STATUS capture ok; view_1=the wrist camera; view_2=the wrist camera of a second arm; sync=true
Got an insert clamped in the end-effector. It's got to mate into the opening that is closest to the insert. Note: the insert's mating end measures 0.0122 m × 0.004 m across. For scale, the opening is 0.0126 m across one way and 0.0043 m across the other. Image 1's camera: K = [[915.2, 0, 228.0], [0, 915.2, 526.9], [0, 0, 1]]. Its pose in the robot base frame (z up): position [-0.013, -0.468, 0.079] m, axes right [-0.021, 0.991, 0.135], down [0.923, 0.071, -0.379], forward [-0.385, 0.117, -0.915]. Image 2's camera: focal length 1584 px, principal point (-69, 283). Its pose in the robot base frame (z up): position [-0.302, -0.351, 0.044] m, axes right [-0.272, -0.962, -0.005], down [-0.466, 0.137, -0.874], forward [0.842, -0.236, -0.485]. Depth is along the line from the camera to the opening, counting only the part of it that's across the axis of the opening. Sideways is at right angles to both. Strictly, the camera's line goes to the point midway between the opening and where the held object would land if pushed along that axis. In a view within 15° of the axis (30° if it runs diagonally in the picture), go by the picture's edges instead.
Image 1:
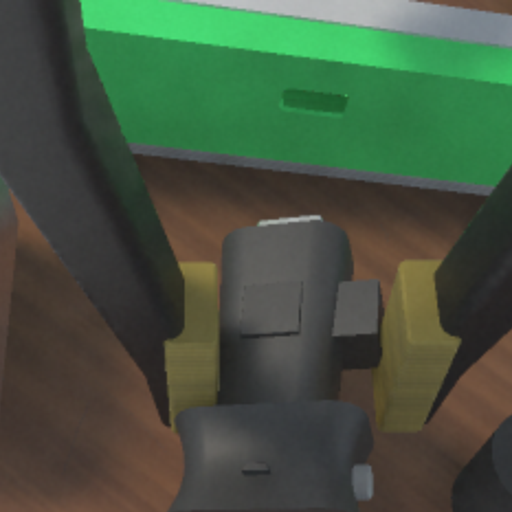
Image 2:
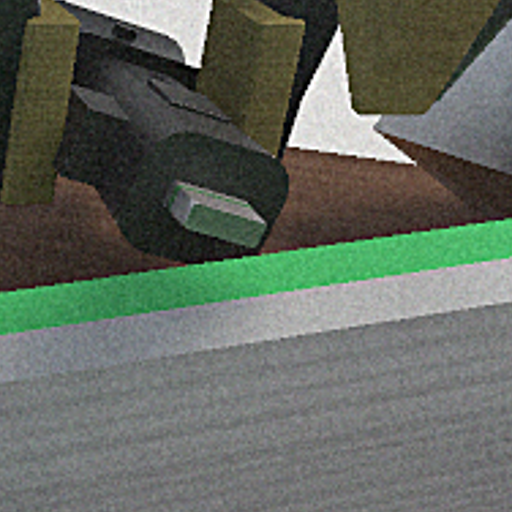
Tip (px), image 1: (291, 225)
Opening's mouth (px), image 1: (314, 103)
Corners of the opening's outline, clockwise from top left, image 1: (285, 90), (349, 98), (343, 116), (281, 108)
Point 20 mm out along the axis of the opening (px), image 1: (316, 183)
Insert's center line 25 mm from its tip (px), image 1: (282, 340)
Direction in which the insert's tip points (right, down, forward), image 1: [0.09, -0.93, 0.36]
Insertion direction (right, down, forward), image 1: [0.02, -0.92, 0.39]
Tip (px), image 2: (225, 225)
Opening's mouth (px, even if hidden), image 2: (296, 324)
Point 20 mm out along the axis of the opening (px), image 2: (223, 248)
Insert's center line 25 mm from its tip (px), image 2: (162, 155)
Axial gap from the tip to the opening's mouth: 29 mm
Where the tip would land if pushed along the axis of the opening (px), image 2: (329, 331)
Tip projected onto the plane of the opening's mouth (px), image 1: (290, 107)
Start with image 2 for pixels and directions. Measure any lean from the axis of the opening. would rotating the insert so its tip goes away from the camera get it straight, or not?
yes
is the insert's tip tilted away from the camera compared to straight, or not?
no
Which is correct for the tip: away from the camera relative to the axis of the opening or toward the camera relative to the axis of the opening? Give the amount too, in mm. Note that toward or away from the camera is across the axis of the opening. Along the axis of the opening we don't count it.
4 mm away
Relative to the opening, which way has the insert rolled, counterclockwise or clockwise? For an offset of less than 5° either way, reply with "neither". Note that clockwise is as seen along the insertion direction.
Counterclockwise
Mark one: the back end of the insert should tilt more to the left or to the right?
left
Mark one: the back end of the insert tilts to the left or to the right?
right
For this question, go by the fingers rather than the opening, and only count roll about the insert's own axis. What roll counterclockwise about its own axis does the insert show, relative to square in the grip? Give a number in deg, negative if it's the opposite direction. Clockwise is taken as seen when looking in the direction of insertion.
16
